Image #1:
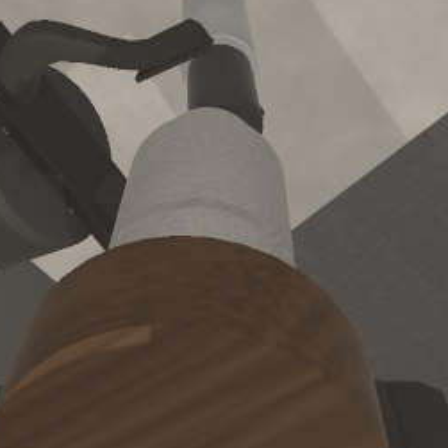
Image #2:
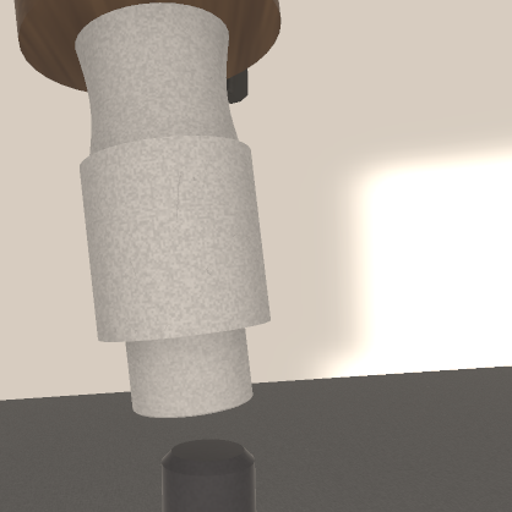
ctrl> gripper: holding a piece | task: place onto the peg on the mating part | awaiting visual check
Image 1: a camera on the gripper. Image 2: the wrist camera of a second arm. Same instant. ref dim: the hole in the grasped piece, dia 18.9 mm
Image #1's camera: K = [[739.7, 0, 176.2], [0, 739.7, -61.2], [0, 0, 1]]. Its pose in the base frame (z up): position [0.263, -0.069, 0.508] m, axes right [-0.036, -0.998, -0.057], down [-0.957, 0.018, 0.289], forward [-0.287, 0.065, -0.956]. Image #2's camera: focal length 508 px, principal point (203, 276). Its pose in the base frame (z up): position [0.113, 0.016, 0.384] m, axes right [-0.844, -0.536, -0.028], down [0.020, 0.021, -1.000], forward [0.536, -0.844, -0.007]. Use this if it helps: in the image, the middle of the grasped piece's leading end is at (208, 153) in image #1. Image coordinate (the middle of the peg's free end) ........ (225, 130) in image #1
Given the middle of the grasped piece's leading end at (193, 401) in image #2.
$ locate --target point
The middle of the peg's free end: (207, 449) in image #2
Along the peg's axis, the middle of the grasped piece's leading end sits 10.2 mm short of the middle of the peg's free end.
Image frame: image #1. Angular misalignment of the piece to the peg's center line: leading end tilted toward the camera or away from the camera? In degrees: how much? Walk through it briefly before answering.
Leading end at (208, 153)
50 mm back along its center line: (198, 301)
If it were straight, that would be at (217, 318)
The difference has a component of 17.2 px toward the camera
At about 5.08 px/mm, that's 17.2 / 5.08 = 3.4 mm
Its tail end leans asin(3.4 / 50) = 4° that way, so its leading end points away from the camera
=> Away, 4°
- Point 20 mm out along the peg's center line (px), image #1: (230, 178)
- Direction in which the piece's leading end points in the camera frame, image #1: [0.08, -0.20, 0.98]
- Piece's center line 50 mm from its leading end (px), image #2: (164, 144)
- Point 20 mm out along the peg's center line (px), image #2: (205, 348)
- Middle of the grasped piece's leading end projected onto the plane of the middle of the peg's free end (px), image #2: (194, 455)
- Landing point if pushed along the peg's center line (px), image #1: (207, 130)
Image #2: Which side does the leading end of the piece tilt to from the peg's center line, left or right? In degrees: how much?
Right, 5°
